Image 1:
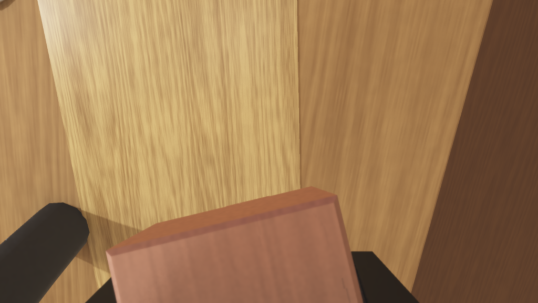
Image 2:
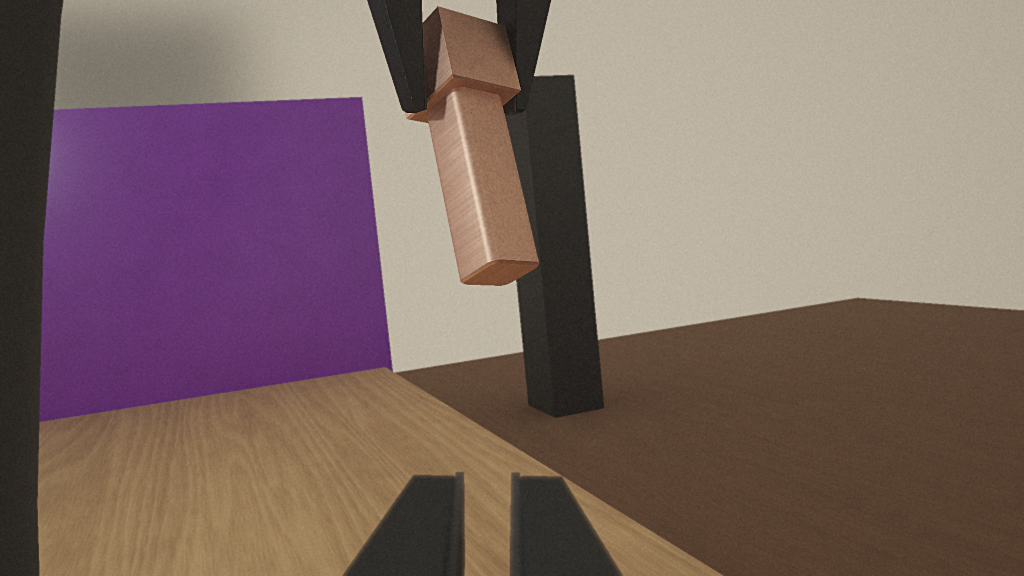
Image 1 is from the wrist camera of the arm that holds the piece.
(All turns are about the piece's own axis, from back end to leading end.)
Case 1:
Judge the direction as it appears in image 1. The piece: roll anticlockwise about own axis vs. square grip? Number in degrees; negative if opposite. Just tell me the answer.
+13.9
